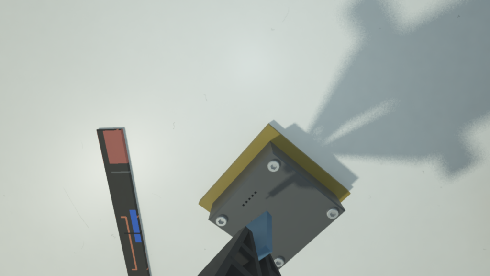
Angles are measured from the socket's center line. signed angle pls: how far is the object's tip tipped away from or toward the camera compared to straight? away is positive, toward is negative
+6°
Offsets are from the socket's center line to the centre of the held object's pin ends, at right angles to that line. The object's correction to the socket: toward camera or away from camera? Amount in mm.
Toward camera, 2 mm.
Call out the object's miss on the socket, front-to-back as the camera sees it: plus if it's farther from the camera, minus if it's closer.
+2 mm
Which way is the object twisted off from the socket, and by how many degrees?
Clockwise, 10°
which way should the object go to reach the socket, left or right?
left
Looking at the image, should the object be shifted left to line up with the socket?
Yes
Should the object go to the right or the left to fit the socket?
It should go to the left.
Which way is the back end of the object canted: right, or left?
It's canted left.
